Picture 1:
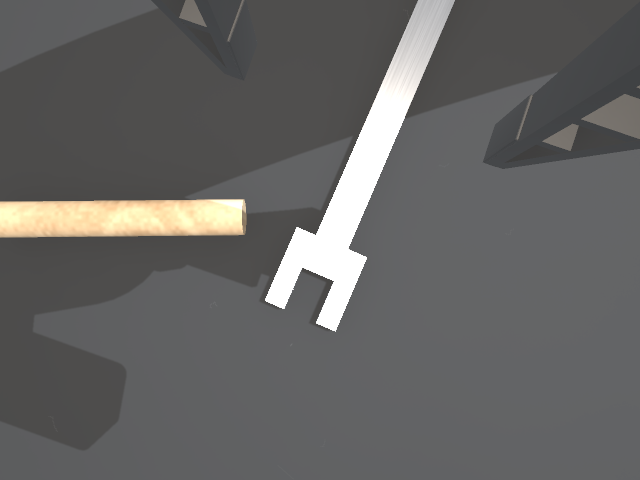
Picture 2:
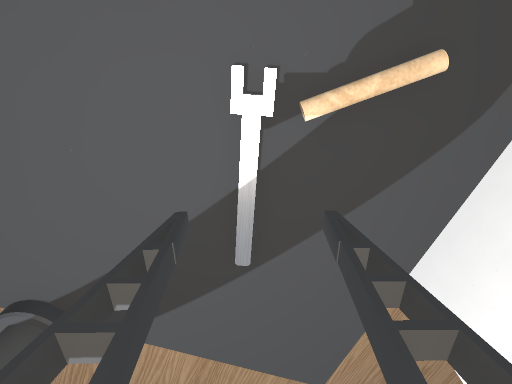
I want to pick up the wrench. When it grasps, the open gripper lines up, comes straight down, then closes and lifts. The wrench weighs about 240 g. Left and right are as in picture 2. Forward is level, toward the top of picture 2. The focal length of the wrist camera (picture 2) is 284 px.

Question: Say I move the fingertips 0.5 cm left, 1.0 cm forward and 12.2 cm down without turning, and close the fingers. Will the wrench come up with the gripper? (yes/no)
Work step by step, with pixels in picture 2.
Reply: Open fingertips: (212, 137) and (287, 137)
Their height above the table: 0.6 cm
Way in: clear.
The fingers overlap it by 0.3 cm from their tips.
Width at the pads: 1.5 cm
Once gripped, the pads press on it head-on.
Weight: about 240 g
Center of mass: (248, 170), 3.0 cm horizontally from the middle of where it's gripped
The pads can hold that.
Answer: yes

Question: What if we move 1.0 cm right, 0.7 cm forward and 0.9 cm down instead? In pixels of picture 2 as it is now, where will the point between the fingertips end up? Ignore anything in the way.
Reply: (276, 198)

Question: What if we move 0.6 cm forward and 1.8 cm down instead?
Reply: (255, 193)
